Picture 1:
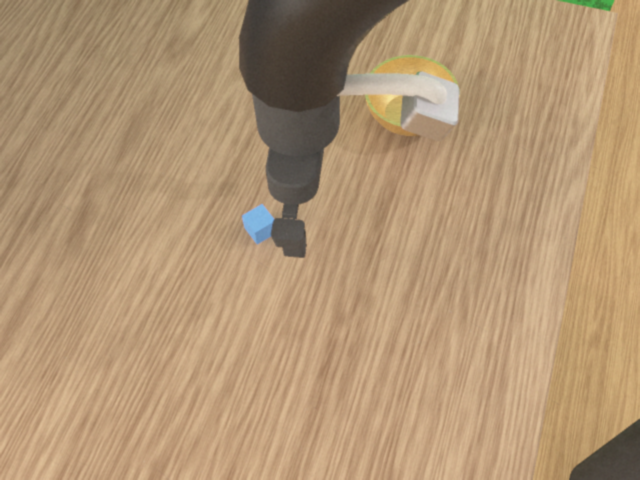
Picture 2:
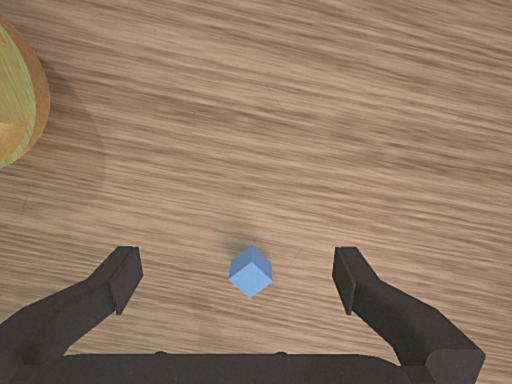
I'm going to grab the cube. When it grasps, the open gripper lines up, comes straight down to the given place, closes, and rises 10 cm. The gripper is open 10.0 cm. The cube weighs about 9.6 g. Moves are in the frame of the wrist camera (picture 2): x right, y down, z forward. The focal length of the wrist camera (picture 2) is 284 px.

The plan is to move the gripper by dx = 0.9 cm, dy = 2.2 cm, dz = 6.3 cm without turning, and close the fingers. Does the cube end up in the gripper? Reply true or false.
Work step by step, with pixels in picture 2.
Open fingertips: [187, 270] and [322, 271]
Their height above the table: 0.9 cm
Way in: clear.
The fingers overlap it by 1.3 cm from their tips.
Width at the pads: 3.0 cm
Once gripped, the pads press on it head-on.
Weight: about 9.6 g
Center of mass: [251, 270], 0.1 cm horizontally from the middle of where it's gripped
The pads can hold that.
Answer: true

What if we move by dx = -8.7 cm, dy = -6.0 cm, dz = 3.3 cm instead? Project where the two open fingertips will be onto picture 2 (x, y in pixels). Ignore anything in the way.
[25, 153] and [182, 154]

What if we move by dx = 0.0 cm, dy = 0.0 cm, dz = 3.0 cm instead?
[160, 249] and [320, 249]

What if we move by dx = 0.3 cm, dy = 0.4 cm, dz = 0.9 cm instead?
[153, 263] and [334, 264]
